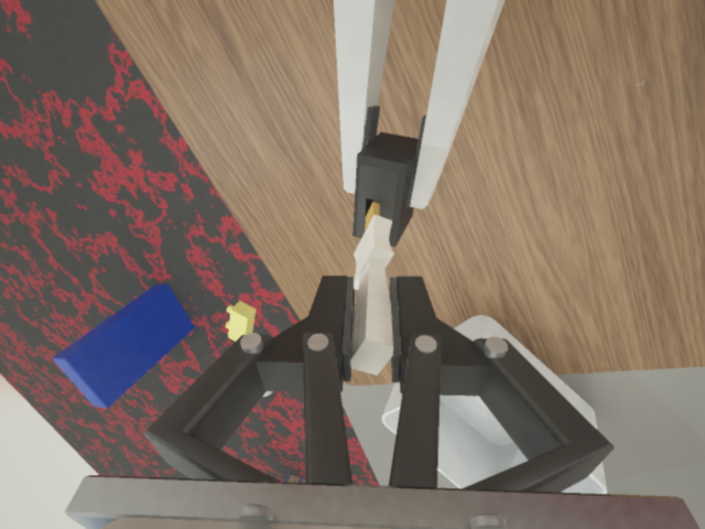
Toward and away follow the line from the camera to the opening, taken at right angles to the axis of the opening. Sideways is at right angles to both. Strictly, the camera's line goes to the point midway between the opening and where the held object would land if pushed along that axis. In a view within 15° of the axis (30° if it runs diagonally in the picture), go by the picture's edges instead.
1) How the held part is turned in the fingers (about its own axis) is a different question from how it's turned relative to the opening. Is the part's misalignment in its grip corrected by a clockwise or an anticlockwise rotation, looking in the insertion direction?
Anticlockwise
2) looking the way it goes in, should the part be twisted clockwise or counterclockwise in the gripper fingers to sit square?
counterclockwise
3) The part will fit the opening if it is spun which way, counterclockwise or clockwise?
counterclockwise
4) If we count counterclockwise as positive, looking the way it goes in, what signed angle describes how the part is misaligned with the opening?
-20°
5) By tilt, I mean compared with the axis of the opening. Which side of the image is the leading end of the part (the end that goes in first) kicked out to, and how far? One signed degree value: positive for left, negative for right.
18°
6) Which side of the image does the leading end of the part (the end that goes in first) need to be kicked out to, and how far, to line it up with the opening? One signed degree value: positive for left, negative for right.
-18°
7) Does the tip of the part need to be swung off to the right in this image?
Yes.
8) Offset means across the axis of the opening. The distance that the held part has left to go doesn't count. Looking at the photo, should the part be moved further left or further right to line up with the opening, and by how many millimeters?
Further left, 1 mm
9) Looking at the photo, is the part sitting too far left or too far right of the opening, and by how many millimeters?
Too far right, 1 mm
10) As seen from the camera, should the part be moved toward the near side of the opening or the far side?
far
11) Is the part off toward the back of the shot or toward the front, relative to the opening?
Toward the front
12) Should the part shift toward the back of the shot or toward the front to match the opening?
Toward the back
